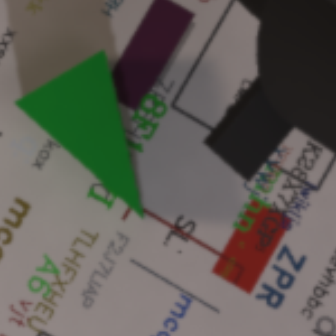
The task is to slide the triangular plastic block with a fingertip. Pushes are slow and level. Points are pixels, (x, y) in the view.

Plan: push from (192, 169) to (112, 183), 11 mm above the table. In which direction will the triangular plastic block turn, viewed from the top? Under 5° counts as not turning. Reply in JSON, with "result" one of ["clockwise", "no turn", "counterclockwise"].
{"result": "clockwise"}
